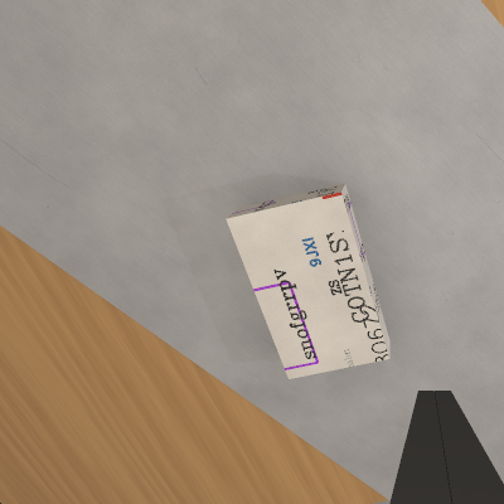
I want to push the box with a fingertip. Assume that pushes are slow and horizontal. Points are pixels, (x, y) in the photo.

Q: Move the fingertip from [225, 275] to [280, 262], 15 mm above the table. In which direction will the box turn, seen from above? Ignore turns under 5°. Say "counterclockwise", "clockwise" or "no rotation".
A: clockwise
